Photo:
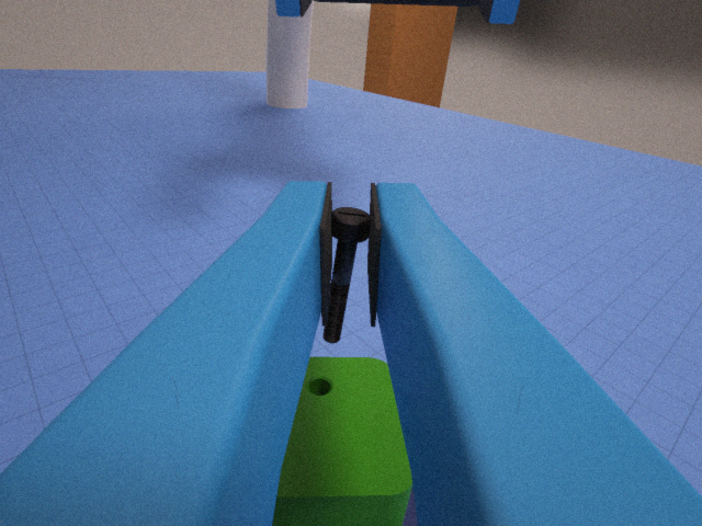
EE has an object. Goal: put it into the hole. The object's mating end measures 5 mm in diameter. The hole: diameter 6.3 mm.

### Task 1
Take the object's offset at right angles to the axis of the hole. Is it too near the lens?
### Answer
No

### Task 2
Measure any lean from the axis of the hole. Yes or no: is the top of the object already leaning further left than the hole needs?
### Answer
no

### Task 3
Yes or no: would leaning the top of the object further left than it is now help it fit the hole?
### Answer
yes

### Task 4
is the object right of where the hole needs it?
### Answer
yes

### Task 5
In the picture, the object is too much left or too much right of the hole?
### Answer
Too much right

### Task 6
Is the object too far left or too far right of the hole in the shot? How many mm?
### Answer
Right, 2 mm
